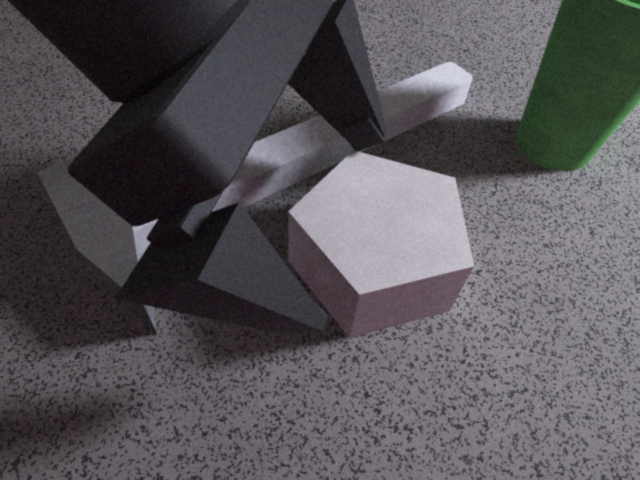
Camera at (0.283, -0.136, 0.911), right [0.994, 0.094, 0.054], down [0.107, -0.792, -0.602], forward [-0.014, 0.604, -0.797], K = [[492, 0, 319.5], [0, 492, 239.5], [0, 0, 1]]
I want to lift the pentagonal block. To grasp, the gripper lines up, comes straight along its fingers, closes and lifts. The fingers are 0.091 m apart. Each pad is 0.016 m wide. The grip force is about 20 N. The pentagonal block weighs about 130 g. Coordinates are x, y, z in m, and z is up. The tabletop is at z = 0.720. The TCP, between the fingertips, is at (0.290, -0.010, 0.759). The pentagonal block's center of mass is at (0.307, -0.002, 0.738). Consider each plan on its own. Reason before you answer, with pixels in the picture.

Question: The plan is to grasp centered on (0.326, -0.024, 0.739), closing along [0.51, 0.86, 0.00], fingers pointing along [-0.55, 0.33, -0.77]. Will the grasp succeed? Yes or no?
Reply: Open fingertips: (366, 371) and (473, 220)
Their height above the table: 0.019 m
Way in: clear.
The fingers overlap it by 0.020 m from their tips.
They meet a corner or a slope.
That's too steep for friction to hold.
Answer: No

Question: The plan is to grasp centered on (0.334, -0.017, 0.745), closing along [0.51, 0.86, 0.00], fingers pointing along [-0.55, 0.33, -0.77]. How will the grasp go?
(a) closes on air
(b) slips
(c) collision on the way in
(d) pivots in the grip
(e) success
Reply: Open fingertips: (390, 350) and (492, 203)
Their height above the table: 0.025 m
Way in: clear.
The fingers overlap it by 0.014 m from their tips.
They meet a corner or a slope.
That's too steep for friction to hold.
Answer: b

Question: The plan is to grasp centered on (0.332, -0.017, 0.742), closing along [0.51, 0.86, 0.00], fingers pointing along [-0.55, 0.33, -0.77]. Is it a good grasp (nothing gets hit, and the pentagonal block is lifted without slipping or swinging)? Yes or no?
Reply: Open fingertips: (383, 351) and (485, 206)
Their height above the table: 0.022 m
Way in: clear.
The fingers overlap it by 0.018 m from their tips.
They meet a corner or a slope.
That's too steep for friction to hold.
Answer: No

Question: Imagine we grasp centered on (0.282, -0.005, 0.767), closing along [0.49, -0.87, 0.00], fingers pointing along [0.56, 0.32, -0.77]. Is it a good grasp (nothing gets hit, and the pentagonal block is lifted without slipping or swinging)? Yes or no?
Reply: Open fingertips: (284, 125) and (383, 288)
Their height above the table: 0.047 m
Way in: clear.
Between the pads: nothing. They close 0.008 m short of it.
Answer: No

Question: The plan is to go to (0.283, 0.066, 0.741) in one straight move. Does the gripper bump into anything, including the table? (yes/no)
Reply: Path of the gripper's tip: (344, 221) to (337, 130)
Height above the table: 0.039 m to 0.021 m
After 0.033 m, a finger hits the pentagonal block at (324, 252).
Answer: yes

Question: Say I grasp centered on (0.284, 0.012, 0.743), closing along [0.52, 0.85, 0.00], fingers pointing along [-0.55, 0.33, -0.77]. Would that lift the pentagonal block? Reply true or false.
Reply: Open fingertips: (267, 270) and (385, 151)
Their height above the table: 0.023 m
Way in: clear.
The fingers overlap it by 0.023 m from their tips.
Width at the pads: 0.065 m
Once gripped, the pads press on it about 25° from head-on.
Weight: about 130 g
Center of mass: (379, 241)
The pads can hold that.
Answer: true

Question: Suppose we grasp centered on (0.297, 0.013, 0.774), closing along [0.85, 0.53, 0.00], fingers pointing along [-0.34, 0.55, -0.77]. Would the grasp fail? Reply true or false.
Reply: Open fingertips: (264, 189) and (459, 127)
Their height above the table: 0.054 m
Way in: clear.
Between the pads: nothing. They close 0.017 m short of it.
Answer: true

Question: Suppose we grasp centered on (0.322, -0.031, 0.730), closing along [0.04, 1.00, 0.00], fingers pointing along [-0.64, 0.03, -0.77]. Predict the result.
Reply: Open fingertips: (409, 421) and (414, 228)
Their height above the table: 0.010 m
Way in: a finger hits the pentagonal block at (458, 195).
Answer: A finger hits the pentagonal block on the way in.
